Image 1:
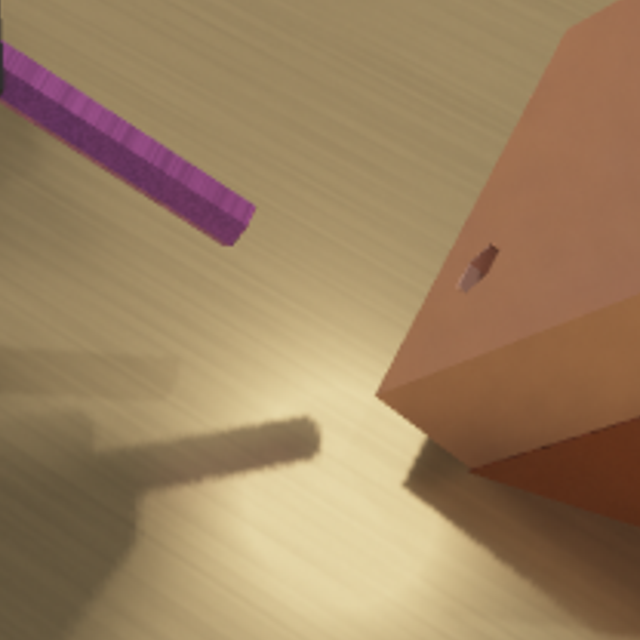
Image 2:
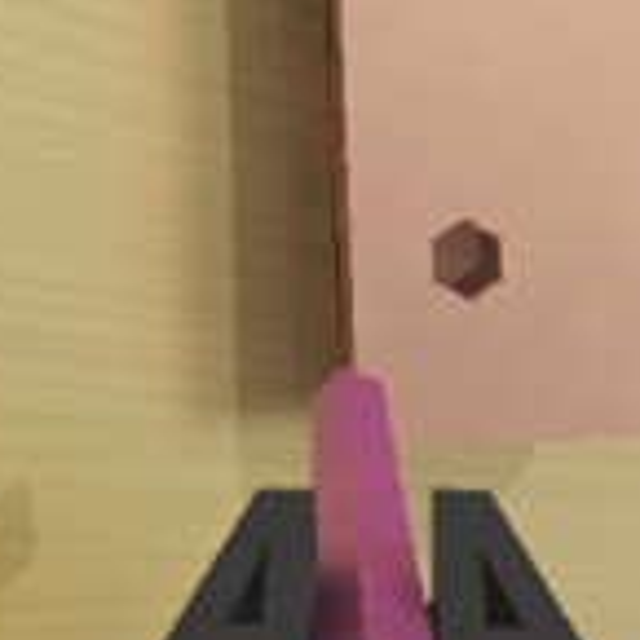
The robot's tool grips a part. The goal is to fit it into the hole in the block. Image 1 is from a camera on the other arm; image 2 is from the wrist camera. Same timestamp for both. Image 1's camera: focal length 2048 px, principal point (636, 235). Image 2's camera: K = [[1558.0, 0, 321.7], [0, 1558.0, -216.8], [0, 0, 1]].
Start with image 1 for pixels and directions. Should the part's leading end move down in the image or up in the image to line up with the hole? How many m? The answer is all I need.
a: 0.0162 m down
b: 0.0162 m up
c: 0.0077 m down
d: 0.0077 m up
b
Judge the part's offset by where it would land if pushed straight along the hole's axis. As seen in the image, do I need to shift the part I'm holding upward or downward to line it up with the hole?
upward
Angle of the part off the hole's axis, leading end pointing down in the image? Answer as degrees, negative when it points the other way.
-4
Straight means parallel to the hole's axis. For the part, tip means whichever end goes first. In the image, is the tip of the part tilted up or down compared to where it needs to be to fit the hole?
up
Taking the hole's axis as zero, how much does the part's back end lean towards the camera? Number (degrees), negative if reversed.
-1
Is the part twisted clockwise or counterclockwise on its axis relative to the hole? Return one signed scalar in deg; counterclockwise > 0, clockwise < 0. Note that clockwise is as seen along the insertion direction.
+11
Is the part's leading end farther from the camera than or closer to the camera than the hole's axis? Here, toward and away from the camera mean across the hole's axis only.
Farther
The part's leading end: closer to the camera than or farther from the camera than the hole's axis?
Farther
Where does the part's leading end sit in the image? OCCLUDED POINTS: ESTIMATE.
(241, 227)
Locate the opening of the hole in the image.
(478, 268)
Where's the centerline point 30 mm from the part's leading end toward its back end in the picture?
(58, 108)
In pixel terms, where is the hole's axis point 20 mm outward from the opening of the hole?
(372, 183)
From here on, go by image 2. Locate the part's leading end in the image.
(351, 409)
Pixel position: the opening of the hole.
(466, 259)
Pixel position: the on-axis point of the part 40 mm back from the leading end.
(367, 571)
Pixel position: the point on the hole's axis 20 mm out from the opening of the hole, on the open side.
(497, 282)
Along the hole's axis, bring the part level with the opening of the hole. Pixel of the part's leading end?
(330, 356)
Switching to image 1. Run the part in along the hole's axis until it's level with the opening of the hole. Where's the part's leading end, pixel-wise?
(393, 344)
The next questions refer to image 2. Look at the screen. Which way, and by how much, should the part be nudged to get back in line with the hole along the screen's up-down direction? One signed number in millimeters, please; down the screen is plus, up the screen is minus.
-10.1 mm
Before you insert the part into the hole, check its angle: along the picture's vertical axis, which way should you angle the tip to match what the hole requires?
Down
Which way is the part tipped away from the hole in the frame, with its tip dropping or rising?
rising
